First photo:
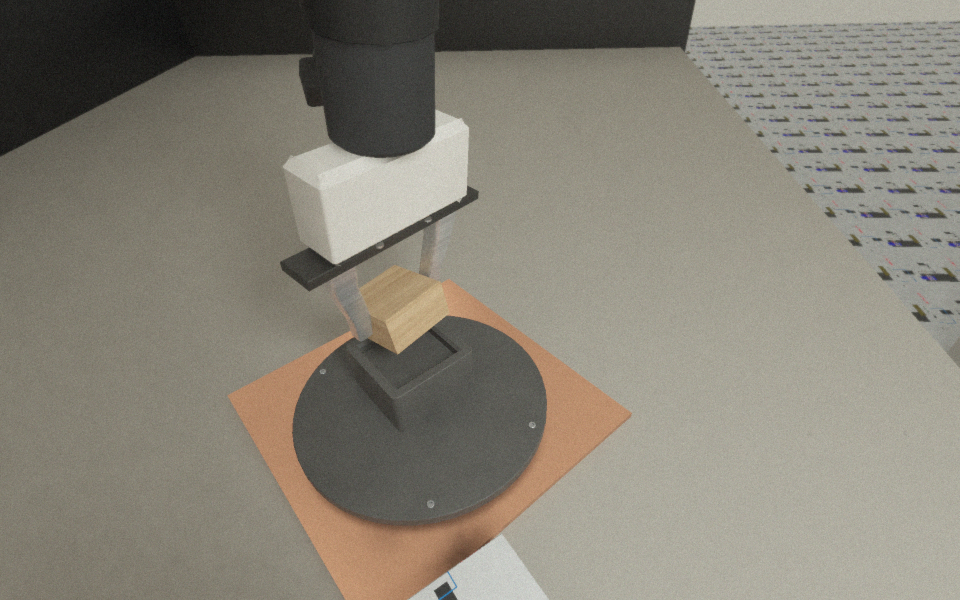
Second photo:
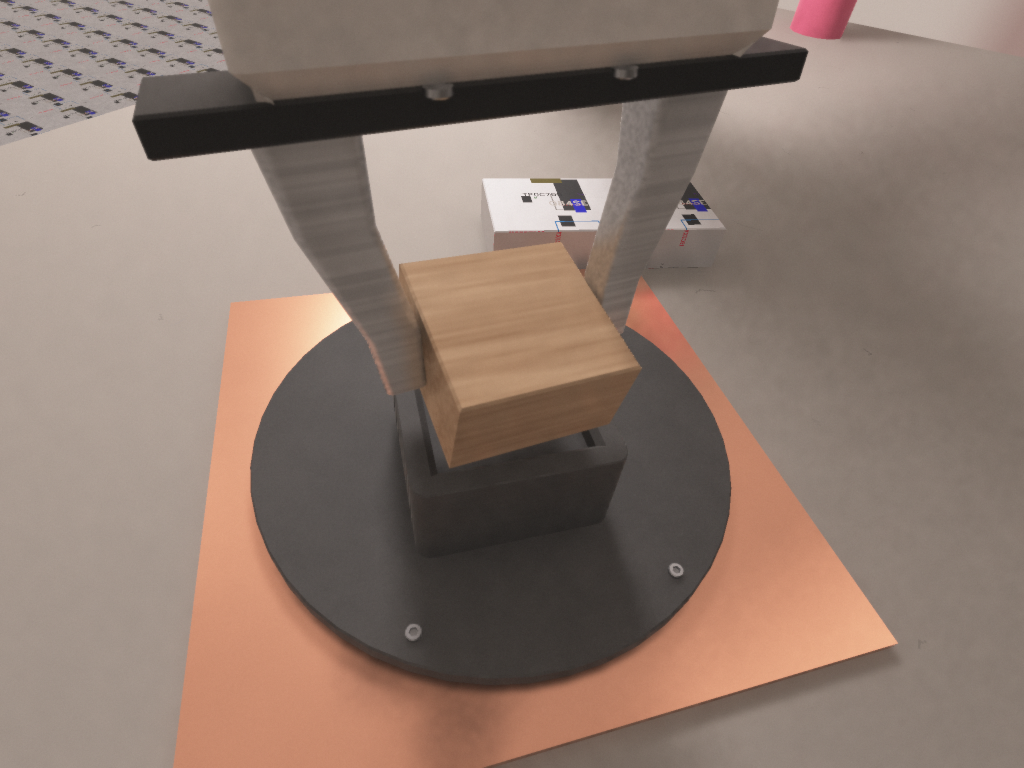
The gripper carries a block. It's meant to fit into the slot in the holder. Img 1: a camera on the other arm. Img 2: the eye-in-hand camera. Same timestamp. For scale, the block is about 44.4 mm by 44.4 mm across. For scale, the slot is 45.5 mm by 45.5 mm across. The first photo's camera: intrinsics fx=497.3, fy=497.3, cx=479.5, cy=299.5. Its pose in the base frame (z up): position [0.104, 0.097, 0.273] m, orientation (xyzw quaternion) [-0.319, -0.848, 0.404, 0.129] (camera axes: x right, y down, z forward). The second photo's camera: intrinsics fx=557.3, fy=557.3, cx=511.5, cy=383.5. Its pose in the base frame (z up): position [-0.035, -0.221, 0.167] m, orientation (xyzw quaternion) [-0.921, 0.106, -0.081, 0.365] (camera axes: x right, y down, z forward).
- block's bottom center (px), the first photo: [401, 322]
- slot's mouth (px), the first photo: [408, 347]
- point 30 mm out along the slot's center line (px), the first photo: [401, 312]
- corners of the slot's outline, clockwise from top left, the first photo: [359, 345], [417, 314], [457, 349], [397, 386]
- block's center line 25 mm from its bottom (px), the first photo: [390, 291]
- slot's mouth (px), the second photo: [500, 394]
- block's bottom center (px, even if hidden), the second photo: [501, 377]
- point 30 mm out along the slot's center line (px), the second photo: [506, 317]
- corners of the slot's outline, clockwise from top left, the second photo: [413, 353], [549, 336], [597, 441], [437, 469]
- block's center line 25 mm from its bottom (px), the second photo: [517, 314]
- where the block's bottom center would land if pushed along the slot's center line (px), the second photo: [497, 414]
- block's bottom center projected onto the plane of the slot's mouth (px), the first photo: [405, 339]
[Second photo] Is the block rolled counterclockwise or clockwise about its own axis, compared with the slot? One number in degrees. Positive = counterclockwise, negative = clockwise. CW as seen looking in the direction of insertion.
9
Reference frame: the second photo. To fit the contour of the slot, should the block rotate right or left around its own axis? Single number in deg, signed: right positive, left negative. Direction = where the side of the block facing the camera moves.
-9
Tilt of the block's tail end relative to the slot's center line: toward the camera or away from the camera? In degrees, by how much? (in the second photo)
toward, 7°
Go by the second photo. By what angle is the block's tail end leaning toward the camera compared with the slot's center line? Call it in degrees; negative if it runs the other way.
7
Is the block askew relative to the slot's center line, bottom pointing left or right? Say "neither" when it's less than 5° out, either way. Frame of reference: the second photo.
left
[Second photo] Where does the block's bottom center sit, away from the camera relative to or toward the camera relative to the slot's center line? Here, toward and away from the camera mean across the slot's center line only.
toward
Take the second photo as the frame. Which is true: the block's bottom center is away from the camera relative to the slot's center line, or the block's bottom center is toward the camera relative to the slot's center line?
toward
